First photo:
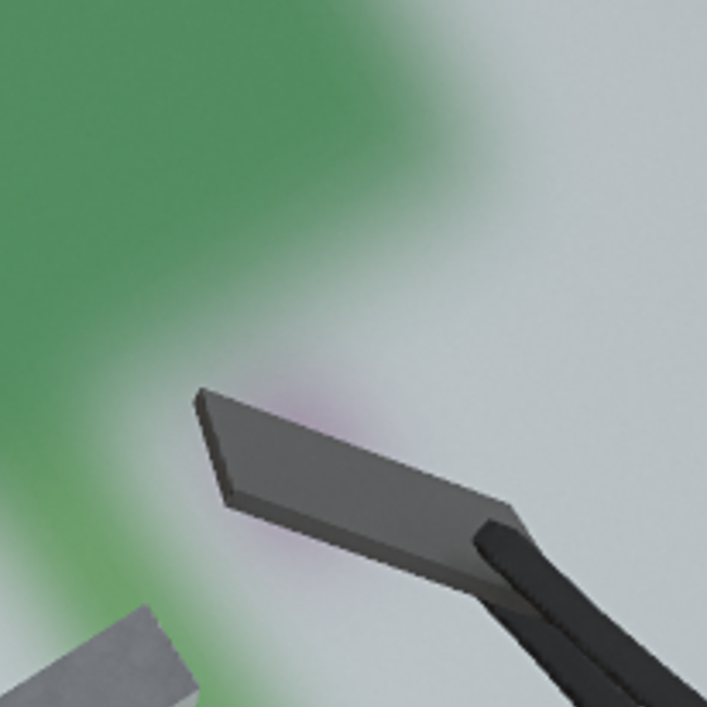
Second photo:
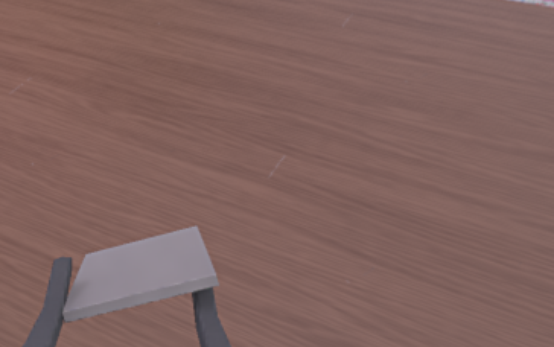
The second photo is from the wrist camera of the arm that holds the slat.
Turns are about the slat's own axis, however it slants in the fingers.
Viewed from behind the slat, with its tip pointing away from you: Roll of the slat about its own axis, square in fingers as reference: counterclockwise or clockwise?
counterclockwise
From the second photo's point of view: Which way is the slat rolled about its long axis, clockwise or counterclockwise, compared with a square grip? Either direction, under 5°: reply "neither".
counterclockwise
